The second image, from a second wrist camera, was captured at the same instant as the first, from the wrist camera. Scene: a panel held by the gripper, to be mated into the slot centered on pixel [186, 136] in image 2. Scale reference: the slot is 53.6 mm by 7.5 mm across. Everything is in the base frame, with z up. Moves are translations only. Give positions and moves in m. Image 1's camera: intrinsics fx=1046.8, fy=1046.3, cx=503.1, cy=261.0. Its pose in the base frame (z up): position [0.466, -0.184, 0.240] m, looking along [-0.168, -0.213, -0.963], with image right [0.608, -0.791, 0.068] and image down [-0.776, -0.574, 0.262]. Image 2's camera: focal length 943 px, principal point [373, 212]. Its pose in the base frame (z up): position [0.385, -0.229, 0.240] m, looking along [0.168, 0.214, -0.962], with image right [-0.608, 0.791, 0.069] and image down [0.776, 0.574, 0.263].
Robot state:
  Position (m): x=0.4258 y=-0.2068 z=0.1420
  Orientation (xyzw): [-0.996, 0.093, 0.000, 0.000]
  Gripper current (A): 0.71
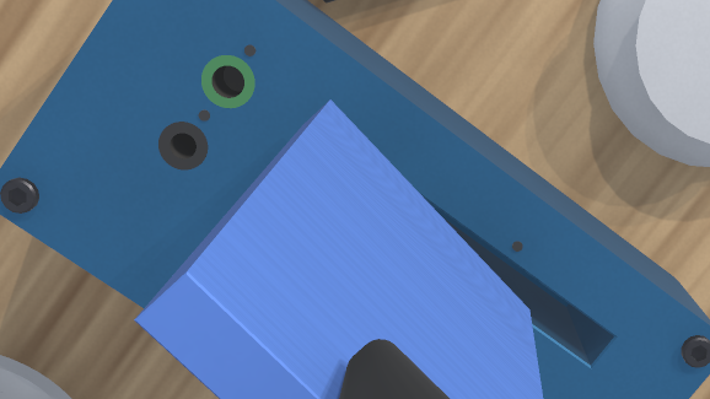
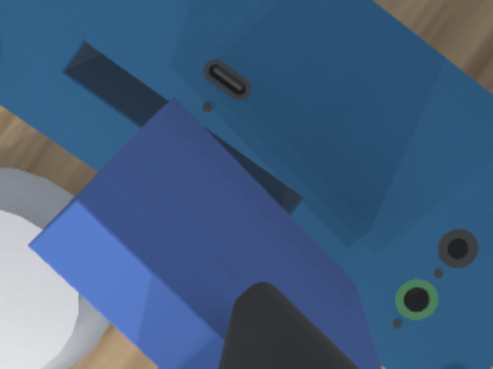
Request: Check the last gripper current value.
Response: 0.71 A

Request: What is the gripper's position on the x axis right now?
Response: 0.4258 m
